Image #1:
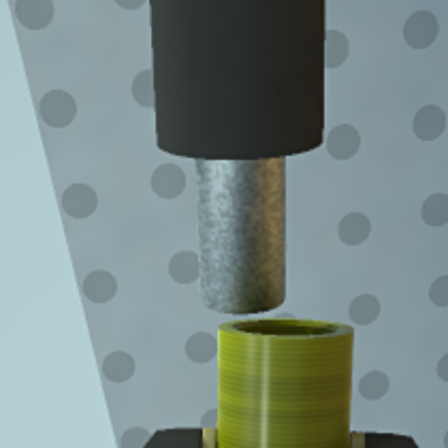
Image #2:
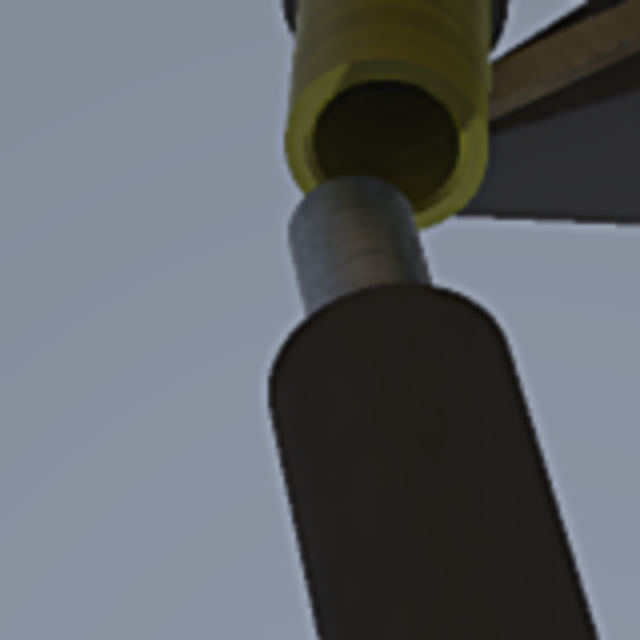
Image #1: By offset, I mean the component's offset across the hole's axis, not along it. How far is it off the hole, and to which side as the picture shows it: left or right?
4.9 mm to the left
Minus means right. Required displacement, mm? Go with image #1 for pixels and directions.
-4.9 mm
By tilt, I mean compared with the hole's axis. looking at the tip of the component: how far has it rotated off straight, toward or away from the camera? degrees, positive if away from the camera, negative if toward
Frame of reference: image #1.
+12°
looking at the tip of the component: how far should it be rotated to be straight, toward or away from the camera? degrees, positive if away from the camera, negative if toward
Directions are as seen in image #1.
-12°
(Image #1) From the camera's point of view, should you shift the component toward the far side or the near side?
The near side
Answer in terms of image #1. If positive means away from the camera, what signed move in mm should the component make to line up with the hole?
-3.0 mm
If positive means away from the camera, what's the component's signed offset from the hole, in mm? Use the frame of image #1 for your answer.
+3.0 mm
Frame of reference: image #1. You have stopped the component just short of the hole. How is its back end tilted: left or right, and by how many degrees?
Left, 2°
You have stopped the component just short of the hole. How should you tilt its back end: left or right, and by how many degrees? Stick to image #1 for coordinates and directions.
Right, 2°
